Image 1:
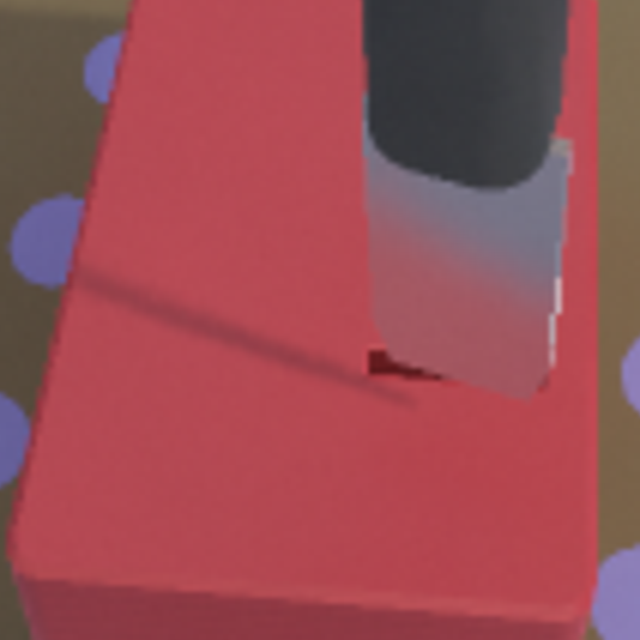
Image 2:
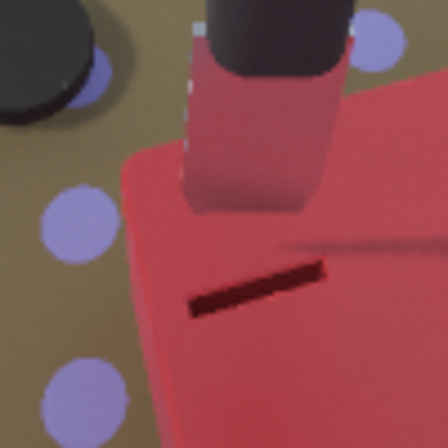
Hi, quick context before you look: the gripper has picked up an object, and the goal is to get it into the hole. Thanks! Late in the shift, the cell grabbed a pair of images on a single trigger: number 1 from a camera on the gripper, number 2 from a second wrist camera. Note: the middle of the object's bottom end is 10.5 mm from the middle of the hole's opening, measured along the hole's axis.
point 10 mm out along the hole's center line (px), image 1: (461, 321)
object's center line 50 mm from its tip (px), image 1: (466, 83)
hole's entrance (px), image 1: (456, 366)
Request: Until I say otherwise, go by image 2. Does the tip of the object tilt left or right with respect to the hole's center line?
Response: left
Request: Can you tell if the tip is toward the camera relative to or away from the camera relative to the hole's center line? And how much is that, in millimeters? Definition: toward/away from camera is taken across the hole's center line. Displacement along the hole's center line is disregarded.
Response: away, 5.7 mm
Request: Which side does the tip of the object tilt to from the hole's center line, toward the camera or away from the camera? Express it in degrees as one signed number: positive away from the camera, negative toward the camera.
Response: 0
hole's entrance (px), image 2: (259, 287)
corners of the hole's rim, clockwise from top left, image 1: (369, 347), (544, 362), (544, 385), (367, 371)
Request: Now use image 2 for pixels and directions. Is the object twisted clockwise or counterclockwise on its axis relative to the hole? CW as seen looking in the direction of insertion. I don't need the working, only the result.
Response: clockwise
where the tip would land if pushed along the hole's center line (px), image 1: (455, 424)
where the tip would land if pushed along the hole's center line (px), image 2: (245, 244)
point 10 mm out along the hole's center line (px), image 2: (260, 256)
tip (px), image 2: (246, 210)
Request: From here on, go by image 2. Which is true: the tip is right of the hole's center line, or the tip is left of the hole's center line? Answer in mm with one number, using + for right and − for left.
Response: -2.1
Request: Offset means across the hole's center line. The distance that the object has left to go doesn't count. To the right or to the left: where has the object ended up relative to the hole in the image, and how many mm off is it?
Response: To the left, 2.1 mm
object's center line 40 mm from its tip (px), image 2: (271, 52)
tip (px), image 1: (461, 377)
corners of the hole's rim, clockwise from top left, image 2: (189, 297), (322, 258), (327, 276), (193, 317)
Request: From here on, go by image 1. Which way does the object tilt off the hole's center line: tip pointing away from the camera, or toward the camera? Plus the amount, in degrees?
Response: toward, 1 deg
